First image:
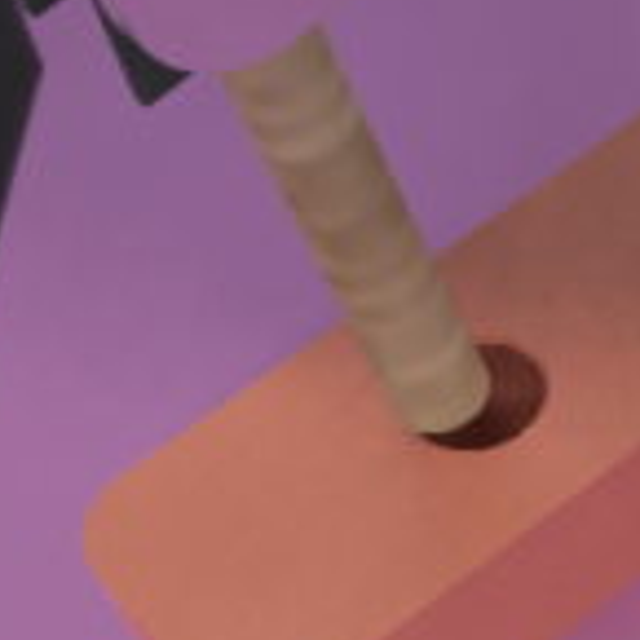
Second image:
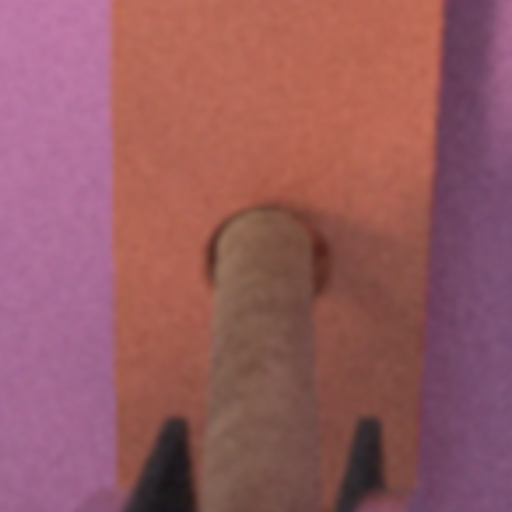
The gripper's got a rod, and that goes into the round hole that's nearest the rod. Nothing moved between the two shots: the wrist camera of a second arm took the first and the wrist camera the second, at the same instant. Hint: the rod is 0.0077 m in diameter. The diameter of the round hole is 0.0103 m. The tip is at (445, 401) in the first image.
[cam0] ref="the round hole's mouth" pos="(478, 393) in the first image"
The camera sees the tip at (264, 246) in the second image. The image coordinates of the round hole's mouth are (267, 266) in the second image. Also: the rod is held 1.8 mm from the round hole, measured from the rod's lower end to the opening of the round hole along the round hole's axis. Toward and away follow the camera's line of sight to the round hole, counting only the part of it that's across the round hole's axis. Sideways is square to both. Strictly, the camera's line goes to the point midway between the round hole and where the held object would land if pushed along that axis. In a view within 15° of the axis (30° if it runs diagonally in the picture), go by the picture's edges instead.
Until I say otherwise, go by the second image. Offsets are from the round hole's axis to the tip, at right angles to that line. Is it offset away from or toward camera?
Toward
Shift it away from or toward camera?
Away
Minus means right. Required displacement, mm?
-1 mm
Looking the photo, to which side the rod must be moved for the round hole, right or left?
Right
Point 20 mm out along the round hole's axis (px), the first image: (421, 245)
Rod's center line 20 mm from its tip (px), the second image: (263, 360)
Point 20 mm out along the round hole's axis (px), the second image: (233, 382)
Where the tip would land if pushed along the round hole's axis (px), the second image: (267, 237)
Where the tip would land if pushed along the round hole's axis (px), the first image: (450, 414)
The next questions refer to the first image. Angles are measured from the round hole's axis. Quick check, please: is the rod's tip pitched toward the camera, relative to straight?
Yes
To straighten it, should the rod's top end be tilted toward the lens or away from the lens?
Toward the lens, 6.5 degrees.
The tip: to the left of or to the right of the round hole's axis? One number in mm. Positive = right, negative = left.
-3
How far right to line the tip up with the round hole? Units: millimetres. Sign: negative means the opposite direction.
3
